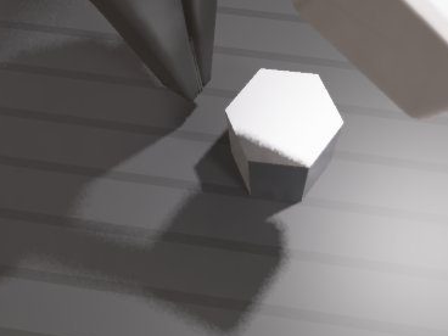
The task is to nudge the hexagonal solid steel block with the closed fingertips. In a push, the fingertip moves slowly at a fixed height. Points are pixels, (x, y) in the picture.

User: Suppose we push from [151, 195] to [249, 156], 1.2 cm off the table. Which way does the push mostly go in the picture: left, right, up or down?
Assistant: right

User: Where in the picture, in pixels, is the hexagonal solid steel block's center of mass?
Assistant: [282, 138]

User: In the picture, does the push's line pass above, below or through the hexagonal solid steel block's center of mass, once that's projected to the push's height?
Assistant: Through it

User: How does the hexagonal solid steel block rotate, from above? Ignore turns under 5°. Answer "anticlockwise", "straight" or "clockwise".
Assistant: straight
